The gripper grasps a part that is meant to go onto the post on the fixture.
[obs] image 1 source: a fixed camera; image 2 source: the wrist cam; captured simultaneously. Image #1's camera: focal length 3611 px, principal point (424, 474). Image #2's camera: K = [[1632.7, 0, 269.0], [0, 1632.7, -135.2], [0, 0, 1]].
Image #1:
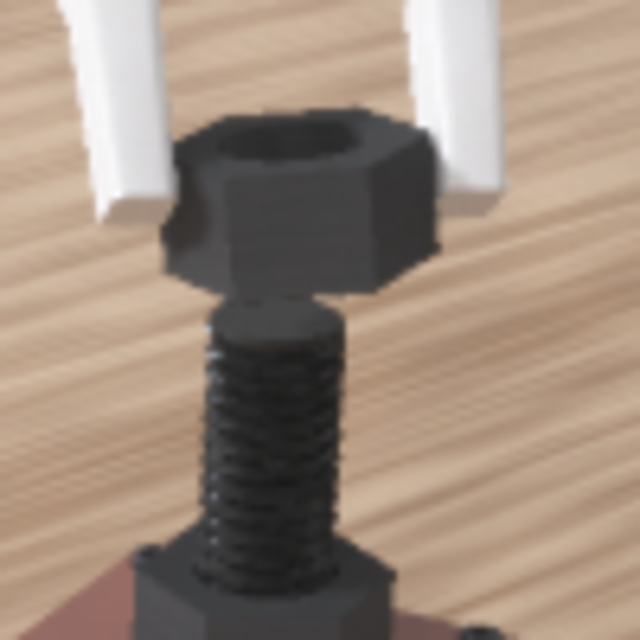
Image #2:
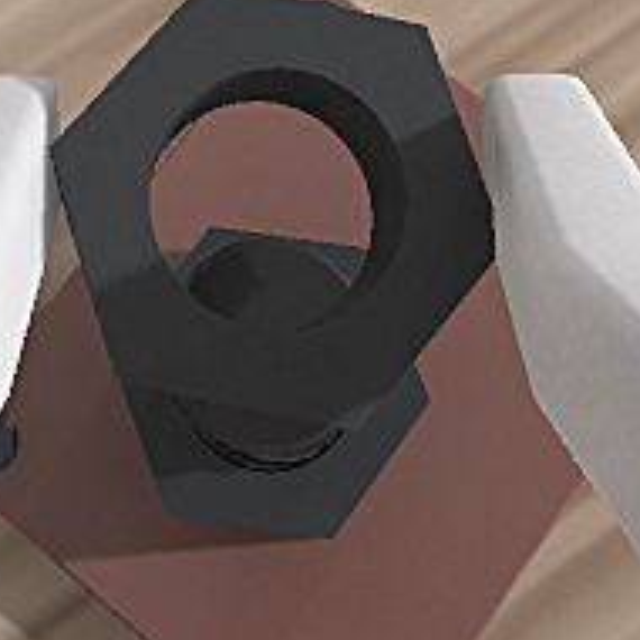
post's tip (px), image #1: (277, 316)
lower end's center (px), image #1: (302, 264)
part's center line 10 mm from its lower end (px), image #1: (296, 192)
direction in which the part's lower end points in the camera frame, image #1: [0.06, 0.94, 0.34]
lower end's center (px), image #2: (258, 216)
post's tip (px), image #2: (268, 343)
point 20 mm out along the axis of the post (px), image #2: (268, 318)
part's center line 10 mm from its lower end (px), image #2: (270, 205)
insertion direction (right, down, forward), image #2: [0.00, 0.37, 0.93]
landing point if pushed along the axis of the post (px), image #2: (259, 236)
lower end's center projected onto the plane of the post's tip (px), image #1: (298, 341)
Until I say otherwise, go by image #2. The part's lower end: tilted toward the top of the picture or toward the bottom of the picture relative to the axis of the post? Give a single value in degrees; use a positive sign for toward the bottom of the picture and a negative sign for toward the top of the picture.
-4.6
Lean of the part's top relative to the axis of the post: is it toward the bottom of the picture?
yes
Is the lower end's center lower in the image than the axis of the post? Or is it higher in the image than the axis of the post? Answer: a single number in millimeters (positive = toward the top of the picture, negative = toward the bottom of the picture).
10
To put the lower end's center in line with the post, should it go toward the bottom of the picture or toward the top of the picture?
down
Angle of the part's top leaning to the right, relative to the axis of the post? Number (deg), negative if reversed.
6.1
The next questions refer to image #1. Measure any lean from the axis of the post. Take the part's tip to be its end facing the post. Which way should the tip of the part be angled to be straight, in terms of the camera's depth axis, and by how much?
Away from the camera, 3.1°
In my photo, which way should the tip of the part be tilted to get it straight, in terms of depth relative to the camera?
Away from the camera
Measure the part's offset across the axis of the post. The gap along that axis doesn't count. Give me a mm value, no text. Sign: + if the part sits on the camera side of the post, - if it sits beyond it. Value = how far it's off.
9
